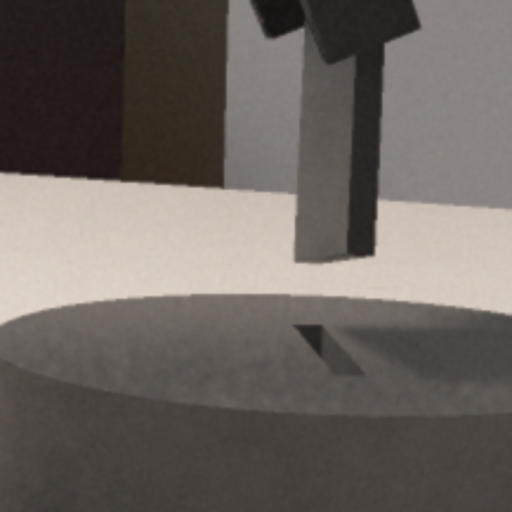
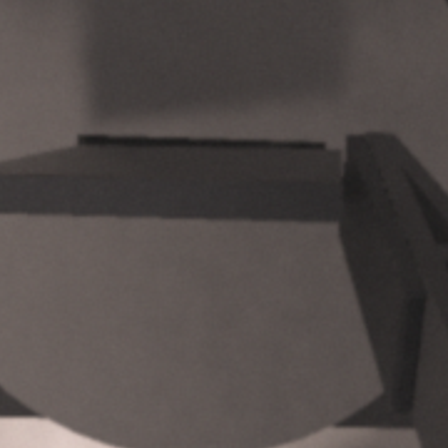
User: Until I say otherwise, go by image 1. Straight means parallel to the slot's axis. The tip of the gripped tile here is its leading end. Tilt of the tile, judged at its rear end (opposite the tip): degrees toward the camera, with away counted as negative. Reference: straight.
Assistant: -11°
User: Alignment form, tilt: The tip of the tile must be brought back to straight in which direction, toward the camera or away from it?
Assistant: The tip must be brought back 11° away from the camera.
